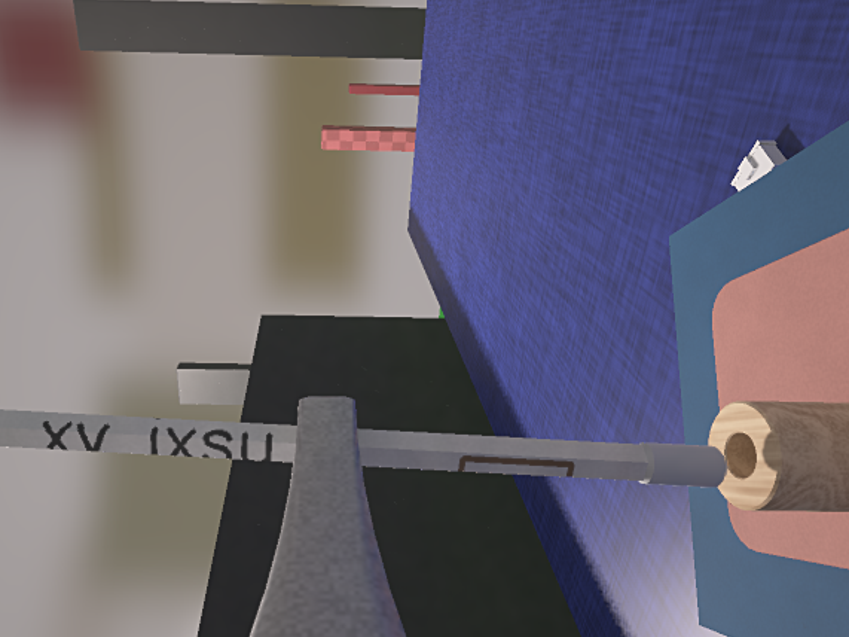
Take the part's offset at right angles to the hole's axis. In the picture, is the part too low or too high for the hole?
It's too low in the picture.
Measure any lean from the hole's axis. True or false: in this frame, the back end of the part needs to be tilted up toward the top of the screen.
False
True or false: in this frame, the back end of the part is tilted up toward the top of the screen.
True
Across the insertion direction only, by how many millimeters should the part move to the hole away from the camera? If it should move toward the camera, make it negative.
+1.5 mm
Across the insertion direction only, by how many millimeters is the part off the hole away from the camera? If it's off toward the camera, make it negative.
-1.5 mm
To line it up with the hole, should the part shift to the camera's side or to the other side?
the other side
